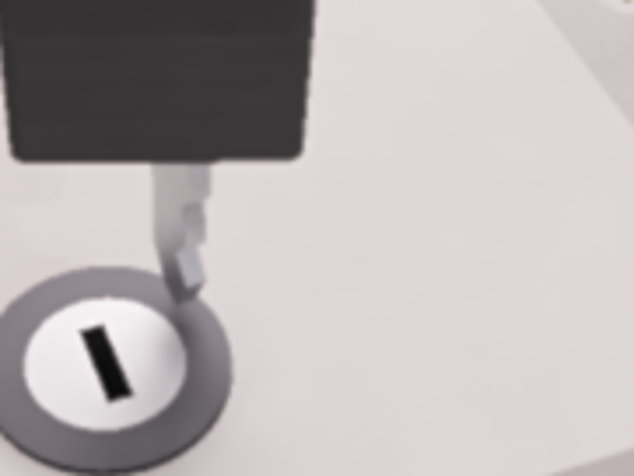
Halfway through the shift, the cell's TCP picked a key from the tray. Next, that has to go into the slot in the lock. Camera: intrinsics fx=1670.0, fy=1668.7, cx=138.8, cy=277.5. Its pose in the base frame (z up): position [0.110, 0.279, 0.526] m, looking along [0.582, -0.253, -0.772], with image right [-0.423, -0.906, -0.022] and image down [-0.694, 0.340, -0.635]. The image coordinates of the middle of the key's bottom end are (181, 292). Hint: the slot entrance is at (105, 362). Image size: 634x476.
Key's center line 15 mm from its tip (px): (180, 178)
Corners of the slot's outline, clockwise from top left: (76, 330), (104, 322), (135, 396), (107, 404)
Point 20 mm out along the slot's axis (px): (96, 211)
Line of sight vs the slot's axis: 37°
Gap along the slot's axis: 2 mm
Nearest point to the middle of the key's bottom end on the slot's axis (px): (104, 348)
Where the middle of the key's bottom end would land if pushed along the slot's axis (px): (181, 306)
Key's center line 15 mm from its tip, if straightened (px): (180, 178)

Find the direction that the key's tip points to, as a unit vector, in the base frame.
[0.00, 0.00, -1.00]

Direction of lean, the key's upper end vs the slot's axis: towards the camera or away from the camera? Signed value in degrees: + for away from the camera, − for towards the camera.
0

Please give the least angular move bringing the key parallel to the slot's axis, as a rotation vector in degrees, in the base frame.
[0, 0, 0]

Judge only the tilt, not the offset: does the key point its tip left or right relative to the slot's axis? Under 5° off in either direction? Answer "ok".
ok

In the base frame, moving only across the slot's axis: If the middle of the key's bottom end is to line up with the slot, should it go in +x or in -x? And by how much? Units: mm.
-x, 3 mm

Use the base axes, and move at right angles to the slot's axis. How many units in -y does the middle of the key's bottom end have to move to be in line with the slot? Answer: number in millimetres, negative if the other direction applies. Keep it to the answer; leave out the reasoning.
-9

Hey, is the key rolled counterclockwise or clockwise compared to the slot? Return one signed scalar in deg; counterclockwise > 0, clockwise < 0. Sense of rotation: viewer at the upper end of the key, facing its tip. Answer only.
3

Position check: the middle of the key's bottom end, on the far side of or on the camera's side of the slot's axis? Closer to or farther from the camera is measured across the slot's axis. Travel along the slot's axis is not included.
Far side

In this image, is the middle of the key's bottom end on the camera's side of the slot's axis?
No
